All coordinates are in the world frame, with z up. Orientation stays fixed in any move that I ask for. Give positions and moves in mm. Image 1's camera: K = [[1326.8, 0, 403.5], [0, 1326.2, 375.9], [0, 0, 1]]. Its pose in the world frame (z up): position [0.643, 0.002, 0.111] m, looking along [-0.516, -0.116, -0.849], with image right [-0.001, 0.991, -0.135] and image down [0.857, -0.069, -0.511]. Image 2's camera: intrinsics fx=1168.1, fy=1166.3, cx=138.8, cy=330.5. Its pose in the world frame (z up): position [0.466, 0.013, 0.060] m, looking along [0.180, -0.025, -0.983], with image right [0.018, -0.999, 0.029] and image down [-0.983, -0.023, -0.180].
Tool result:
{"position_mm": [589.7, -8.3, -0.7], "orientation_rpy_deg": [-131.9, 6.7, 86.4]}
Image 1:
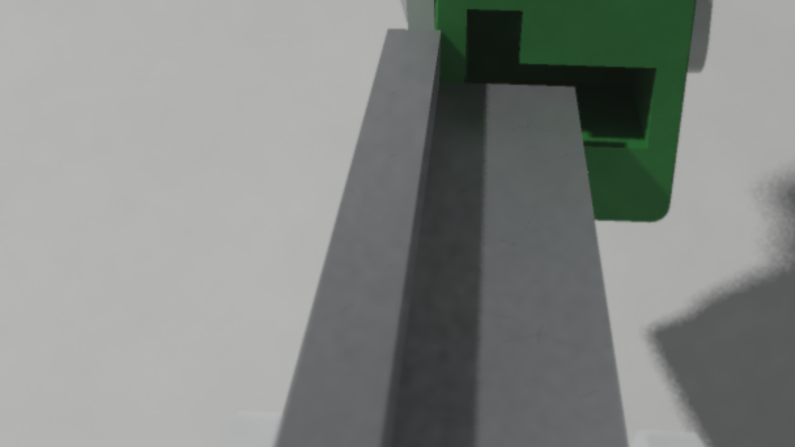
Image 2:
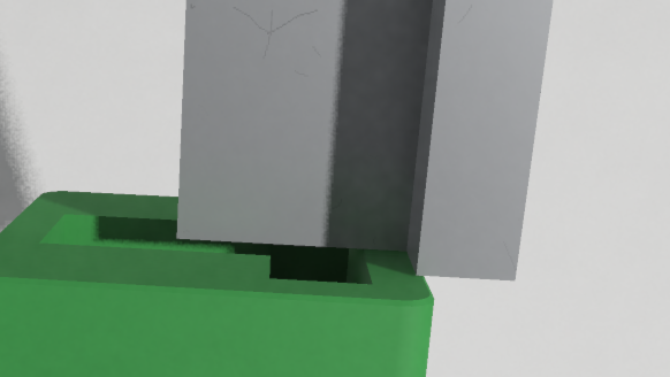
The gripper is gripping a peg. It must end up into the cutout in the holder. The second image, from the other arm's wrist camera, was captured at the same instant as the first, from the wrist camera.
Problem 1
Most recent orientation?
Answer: [-131.9, 6.7, 86.4]
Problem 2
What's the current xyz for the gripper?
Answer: [589.7, -8.3, -0.7]
